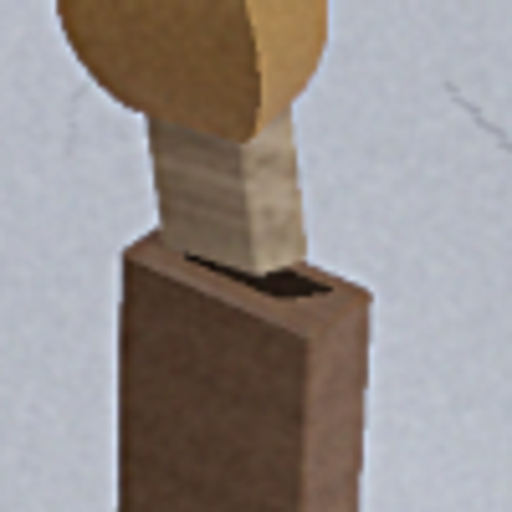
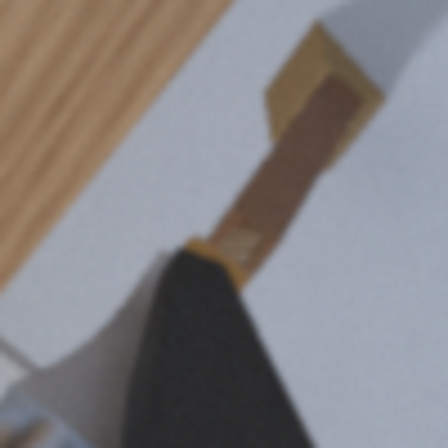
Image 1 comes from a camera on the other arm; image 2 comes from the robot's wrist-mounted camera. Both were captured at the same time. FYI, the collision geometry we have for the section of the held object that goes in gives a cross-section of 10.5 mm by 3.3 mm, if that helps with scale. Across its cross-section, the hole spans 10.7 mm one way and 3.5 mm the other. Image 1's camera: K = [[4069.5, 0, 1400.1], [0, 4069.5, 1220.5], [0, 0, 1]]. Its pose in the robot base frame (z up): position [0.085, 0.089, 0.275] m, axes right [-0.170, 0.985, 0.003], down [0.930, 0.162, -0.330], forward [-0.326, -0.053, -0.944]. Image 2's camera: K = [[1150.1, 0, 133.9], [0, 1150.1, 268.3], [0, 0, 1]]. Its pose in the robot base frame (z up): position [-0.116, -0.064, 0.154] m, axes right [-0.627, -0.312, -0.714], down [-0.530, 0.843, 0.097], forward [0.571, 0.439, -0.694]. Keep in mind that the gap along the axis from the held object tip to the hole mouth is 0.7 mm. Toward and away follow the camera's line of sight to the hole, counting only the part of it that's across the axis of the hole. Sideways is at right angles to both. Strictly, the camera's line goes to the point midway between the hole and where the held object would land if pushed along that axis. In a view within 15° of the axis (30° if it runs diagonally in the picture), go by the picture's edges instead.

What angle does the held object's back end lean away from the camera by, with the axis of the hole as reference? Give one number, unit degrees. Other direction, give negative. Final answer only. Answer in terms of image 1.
0

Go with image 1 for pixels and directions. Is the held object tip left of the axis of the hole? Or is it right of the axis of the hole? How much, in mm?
Left, 1.4 mm

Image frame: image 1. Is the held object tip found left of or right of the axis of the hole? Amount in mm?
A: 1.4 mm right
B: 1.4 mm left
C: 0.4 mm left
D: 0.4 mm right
B

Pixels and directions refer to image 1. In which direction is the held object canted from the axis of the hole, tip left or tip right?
Right

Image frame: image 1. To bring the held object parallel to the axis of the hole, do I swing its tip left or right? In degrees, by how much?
Left, 8°

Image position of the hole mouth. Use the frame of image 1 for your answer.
(247, 268)

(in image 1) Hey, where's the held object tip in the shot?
(224, 249)

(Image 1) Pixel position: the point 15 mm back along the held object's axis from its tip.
(196, 35)

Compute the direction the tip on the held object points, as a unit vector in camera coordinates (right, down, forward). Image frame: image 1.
[-0.09, 0.70, 0.71]

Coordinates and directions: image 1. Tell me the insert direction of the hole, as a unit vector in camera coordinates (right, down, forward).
[-0.22, 0.71, 0.67]

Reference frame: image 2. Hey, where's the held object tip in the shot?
(230, 258)

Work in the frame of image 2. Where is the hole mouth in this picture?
(225, 265)

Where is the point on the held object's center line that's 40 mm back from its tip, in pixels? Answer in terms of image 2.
(96, 402)

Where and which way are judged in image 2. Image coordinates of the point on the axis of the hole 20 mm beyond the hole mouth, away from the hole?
(169, 350)

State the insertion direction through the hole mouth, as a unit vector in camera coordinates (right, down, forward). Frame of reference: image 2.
[0.36, -0.46, 0.81]

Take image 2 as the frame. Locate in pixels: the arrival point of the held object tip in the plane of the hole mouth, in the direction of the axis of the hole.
(232, 255)

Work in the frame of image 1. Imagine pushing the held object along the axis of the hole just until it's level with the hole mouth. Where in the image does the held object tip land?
(224, 258)

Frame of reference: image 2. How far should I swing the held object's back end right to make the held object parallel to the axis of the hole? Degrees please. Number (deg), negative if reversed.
4

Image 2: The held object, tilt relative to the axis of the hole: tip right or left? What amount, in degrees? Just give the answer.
Right, 4°
